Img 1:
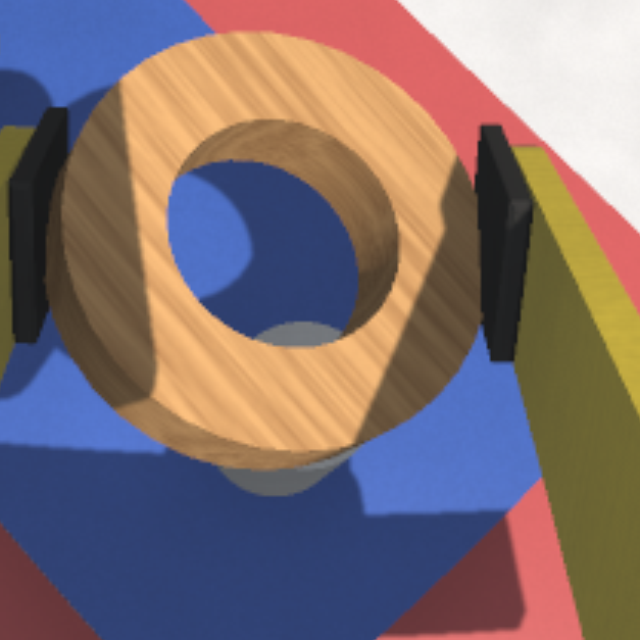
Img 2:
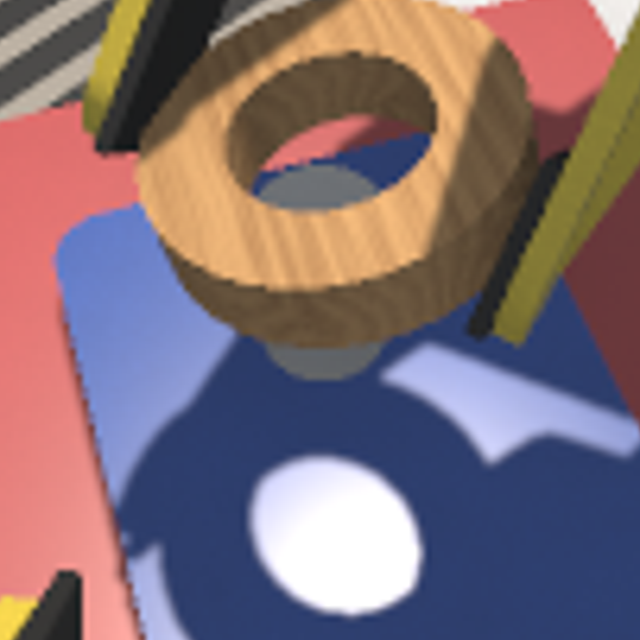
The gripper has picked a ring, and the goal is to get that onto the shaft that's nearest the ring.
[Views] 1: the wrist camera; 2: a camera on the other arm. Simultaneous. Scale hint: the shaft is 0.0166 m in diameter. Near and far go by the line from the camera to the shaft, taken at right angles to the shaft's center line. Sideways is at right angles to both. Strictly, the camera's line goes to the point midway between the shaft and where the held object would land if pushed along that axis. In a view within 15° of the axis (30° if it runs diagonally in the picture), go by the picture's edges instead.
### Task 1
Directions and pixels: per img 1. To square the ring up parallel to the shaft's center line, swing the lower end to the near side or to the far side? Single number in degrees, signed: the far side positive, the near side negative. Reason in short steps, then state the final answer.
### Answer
If it were straight, the ring would be seen about 19° from end-on
It's seen about 27° from end-on
Its upper end leans 27 - 19 = 8° to the far side, so its lower end points to the near side
So: 8

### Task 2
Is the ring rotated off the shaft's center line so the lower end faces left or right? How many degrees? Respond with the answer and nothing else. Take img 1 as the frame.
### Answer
Left, 9°

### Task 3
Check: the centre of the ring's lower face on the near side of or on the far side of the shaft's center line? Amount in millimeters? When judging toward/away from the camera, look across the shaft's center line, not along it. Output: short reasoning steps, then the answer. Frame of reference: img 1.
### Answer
Img 1: lower end at (251, 264), shaft at (304, 394)
Img 2: lower end at (349, 192), shaft at (319, 218)
Let g be the gap along the axis, d the offset away from img 1's camera, and s the offset to the right in img 1
s ≈ -11.3 mm
In img 1 it looks 6.6 mm out along the axis: 0.26 g + 0.95 d + 0.15 s = 6.6
In img 2 it looks 2.6 mm out along the axis: 0.61 g - 0.44 d + 0.66 s = 2.6
Solving: g = 19.0 mm, d = 3.5 mm
So: Far side, 3.5 mm
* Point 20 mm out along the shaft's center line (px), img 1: (340, 351)
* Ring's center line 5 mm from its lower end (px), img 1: (269, 247)
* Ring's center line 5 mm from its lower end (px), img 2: (339, 160)
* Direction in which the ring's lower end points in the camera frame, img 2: [0.21, 0.65, 0.73]
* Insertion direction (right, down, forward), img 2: [0.02, 0.62, 0.79]
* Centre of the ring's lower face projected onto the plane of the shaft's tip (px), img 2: (350, 296)
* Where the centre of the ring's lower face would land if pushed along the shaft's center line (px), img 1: (229, 316)

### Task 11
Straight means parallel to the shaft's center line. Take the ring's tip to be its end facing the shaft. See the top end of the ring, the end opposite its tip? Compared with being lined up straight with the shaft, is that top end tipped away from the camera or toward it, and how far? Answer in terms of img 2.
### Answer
Away from the camera, 4 degrees.

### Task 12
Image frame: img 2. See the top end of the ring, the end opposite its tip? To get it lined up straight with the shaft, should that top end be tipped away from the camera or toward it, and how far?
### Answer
Toward the camera, 4 degrees.
